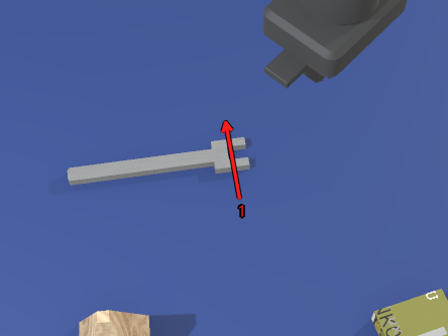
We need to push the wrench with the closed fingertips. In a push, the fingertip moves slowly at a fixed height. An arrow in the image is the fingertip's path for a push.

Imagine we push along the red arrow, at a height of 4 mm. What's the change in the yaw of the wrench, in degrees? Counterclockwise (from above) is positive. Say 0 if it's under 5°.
34
